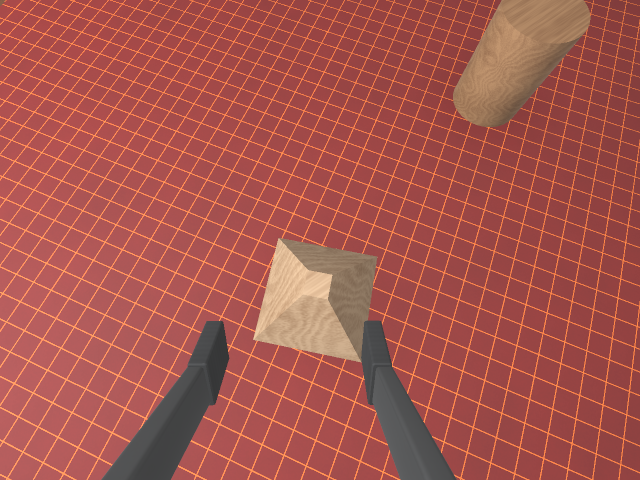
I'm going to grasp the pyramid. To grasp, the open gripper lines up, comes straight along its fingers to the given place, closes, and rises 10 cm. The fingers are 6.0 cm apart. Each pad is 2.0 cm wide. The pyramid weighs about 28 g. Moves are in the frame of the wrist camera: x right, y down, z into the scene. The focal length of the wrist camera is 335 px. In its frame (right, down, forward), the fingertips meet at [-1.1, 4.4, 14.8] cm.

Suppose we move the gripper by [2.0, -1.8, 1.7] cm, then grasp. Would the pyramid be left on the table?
Yes.
